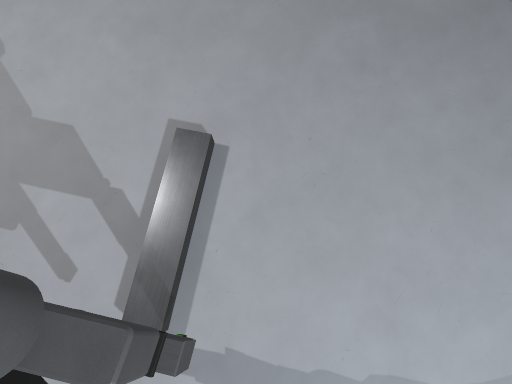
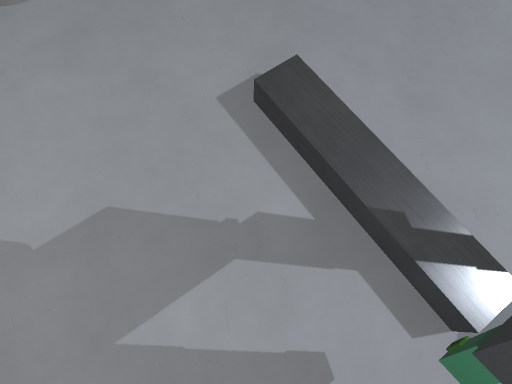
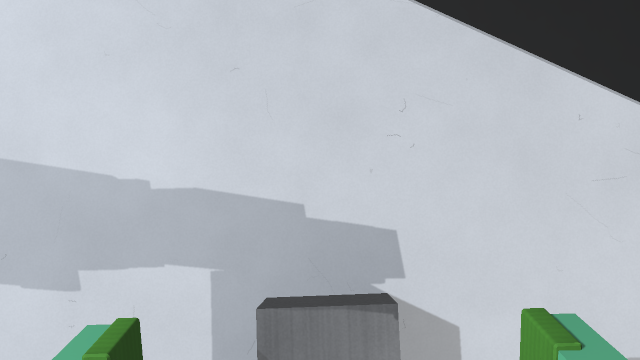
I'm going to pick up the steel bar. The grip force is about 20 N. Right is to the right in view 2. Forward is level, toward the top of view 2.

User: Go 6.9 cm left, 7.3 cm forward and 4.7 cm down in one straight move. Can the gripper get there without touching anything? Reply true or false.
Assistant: true
